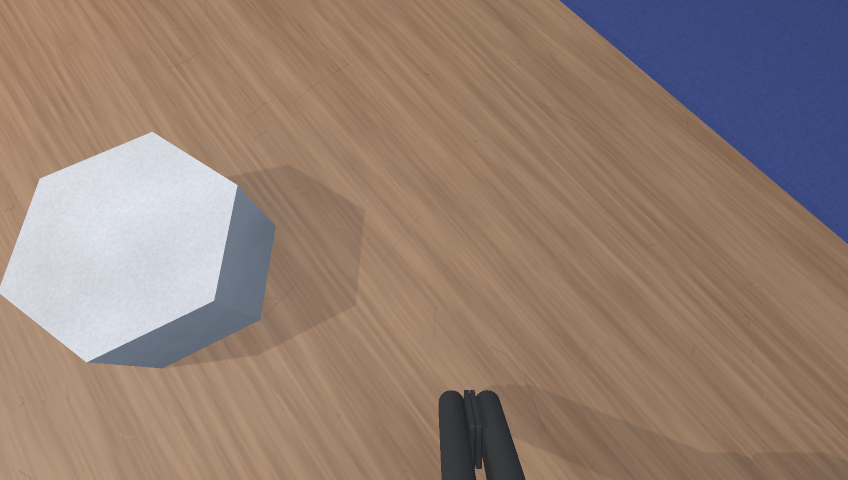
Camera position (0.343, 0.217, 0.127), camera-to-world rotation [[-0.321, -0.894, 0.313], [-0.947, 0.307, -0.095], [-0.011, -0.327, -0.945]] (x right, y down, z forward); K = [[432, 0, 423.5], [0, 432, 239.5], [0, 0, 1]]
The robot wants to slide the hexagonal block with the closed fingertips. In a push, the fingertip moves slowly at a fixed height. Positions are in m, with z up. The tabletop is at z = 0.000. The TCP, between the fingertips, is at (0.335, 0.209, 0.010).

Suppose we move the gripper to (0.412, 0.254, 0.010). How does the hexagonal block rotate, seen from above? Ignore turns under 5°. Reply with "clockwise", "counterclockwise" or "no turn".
counterclockwise

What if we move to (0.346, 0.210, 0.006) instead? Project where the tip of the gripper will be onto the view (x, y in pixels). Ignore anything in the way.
(450, 370)
